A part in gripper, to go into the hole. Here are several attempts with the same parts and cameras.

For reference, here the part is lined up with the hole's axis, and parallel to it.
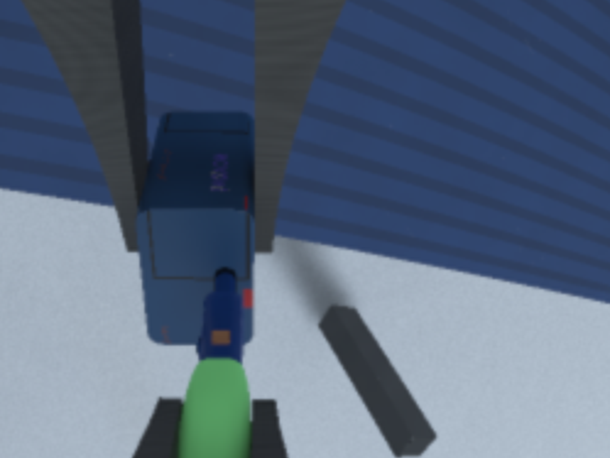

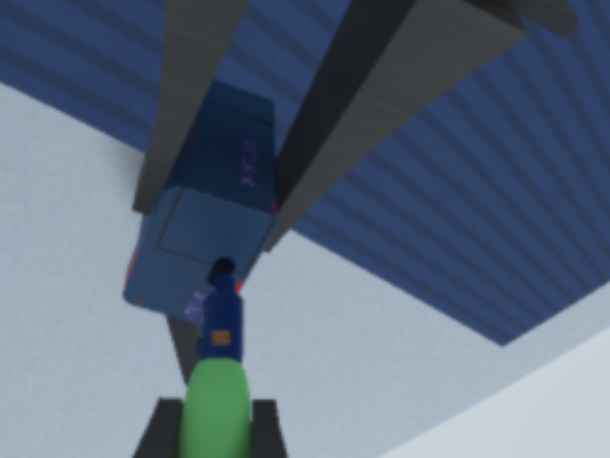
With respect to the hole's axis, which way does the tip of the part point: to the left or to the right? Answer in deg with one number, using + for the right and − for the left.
0
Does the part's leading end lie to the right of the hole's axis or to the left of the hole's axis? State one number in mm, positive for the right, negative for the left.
1.4
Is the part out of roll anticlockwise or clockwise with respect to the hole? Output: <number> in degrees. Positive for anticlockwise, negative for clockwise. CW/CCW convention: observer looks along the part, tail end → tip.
22
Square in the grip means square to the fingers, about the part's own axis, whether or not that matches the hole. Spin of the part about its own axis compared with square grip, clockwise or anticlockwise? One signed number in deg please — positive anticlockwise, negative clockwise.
0
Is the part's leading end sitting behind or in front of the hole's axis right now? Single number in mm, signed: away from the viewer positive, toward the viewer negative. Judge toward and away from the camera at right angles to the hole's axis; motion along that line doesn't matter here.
0.4
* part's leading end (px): (225, 288)
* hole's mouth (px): (220, 272)
